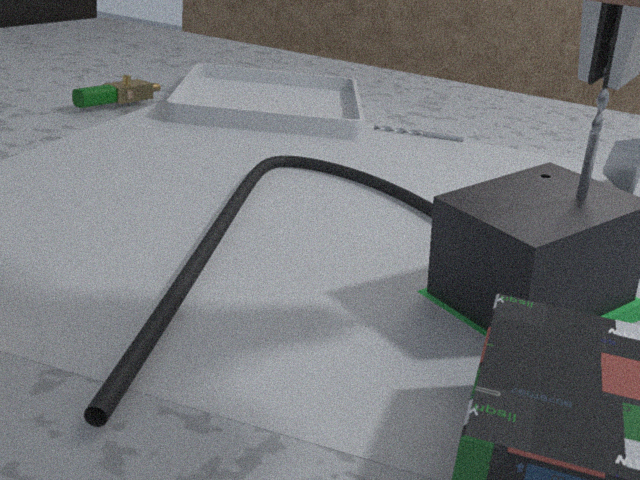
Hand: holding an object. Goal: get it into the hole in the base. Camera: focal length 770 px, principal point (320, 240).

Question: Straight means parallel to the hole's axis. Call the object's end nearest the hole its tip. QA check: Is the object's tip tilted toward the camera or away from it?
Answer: The tip is tilted 9° away from the camera.
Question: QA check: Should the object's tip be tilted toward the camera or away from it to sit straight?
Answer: The tip should be tilted 9° toward the camera.
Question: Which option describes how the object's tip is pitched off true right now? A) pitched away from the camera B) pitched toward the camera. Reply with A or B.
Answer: A
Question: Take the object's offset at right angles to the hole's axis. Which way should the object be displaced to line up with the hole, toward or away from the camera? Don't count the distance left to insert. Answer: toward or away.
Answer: away
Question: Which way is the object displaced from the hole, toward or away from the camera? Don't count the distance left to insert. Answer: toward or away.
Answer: toward
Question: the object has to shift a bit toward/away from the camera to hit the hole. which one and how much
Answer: away, 16 mm
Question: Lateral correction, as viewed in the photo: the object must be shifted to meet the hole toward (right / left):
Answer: Left
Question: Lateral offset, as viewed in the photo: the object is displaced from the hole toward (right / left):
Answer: Right
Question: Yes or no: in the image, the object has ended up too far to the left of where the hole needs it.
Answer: No
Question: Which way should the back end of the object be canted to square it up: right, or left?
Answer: It should be canted left.
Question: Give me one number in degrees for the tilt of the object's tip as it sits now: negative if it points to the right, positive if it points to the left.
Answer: +2°
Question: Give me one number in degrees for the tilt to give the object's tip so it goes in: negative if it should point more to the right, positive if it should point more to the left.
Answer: -2°
